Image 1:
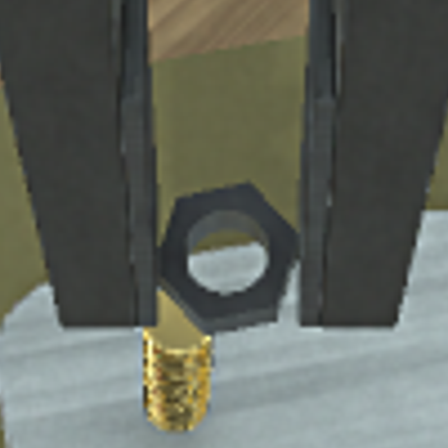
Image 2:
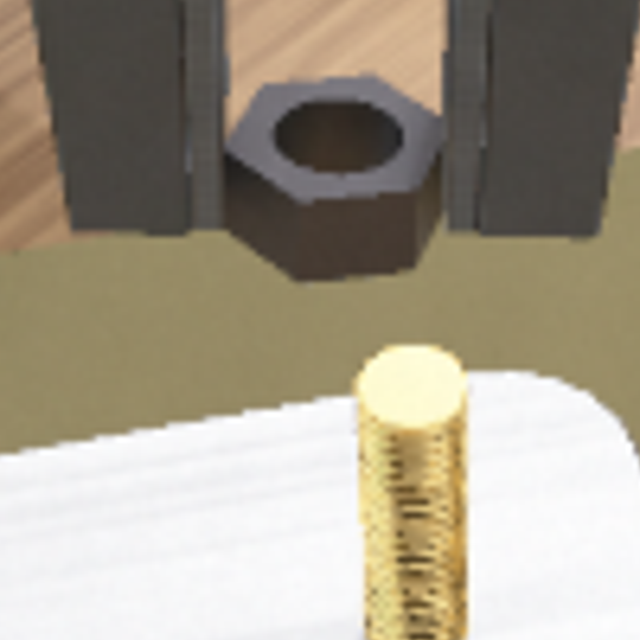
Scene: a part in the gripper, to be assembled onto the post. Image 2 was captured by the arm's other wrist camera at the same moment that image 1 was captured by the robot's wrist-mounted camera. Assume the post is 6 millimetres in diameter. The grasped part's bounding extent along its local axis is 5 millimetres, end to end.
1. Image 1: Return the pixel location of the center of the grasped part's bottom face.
x=228, y=269

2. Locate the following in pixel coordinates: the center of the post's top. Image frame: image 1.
x=178, y=319

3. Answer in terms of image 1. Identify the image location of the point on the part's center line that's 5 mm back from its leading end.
x=226, y=251

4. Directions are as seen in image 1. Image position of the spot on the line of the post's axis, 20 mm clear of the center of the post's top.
x=181, y=214

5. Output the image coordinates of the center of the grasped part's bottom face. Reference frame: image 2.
x=335, y=222

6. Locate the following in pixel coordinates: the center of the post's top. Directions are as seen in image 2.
x=412, y=384

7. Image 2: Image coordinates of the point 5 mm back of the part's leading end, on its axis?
x=338, y=137

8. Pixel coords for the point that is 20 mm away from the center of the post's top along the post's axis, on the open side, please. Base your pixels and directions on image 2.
x=408, y=93

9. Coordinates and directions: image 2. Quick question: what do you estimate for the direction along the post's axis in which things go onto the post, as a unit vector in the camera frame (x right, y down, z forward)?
[0.03, 0.69, 0.73]

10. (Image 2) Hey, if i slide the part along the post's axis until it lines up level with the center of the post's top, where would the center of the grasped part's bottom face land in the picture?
x=341, y=378

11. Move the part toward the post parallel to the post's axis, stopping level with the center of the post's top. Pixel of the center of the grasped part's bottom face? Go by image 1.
x=223, y=325

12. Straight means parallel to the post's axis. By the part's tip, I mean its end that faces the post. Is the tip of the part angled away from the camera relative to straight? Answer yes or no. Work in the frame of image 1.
yes

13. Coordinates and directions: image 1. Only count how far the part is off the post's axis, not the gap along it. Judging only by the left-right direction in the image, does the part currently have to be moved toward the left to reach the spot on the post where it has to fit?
Yes

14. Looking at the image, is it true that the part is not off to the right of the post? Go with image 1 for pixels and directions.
No
